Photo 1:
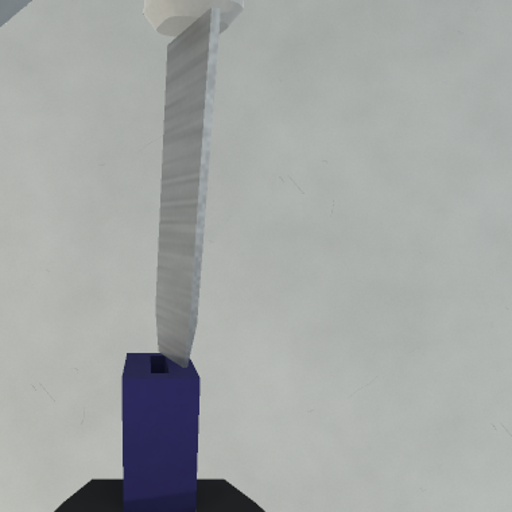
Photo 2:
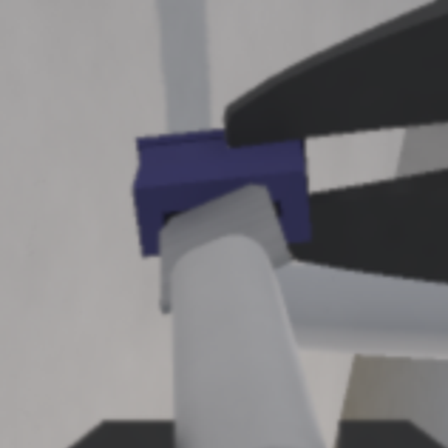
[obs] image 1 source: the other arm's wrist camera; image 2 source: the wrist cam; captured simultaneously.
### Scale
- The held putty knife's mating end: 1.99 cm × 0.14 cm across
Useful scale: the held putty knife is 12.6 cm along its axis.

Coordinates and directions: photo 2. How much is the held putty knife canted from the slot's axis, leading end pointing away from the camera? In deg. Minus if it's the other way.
+3
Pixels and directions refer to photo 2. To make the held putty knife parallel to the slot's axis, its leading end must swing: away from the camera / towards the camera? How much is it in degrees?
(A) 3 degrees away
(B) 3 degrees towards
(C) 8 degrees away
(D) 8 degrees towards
B
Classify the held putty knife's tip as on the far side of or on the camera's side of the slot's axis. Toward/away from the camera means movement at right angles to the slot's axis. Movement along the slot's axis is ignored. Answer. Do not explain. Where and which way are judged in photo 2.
camera's side
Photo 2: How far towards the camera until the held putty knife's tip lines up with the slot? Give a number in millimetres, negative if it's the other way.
-2
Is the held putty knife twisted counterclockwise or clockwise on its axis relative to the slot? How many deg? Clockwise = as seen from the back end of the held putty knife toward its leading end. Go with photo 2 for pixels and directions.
16 degrees counterclockwise
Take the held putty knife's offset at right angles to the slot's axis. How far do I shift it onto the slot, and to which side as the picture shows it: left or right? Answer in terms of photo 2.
2 mm to the right
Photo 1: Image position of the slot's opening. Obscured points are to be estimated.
(158, 363)
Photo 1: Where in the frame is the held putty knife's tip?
(171, 359)
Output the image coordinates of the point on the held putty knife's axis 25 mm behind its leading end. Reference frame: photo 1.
(180, 214)
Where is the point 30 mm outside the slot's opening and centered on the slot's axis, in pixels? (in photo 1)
(160, 186)
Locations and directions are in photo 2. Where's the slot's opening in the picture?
(222, 215)
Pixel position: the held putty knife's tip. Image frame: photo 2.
(212, 202)
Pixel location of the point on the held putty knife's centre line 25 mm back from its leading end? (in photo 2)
(218, 238)
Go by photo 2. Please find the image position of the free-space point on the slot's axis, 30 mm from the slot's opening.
(220, 268)
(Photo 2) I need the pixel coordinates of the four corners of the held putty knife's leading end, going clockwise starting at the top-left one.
(173, 217), (251, 184), (252, 188), (174, 221)
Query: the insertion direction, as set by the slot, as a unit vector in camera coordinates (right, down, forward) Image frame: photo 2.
[0.00, -0.47, 0.88]
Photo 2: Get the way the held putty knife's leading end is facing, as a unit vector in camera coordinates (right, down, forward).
[-0.05, -0.42, 0.90]
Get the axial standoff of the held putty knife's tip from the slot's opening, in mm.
1
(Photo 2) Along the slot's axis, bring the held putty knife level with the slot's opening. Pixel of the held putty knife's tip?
(212, 201)
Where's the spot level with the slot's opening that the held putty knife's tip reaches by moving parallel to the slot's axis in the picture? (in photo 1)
(171, 362)
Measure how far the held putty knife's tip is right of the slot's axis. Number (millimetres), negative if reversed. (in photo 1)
+3
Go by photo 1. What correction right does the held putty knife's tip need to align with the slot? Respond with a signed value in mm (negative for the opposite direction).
-3
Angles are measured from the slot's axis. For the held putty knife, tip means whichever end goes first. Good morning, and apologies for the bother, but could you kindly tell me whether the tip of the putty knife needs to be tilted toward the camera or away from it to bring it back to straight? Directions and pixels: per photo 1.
Toward
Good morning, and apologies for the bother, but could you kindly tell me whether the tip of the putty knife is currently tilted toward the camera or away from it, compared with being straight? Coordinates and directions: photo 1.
Away
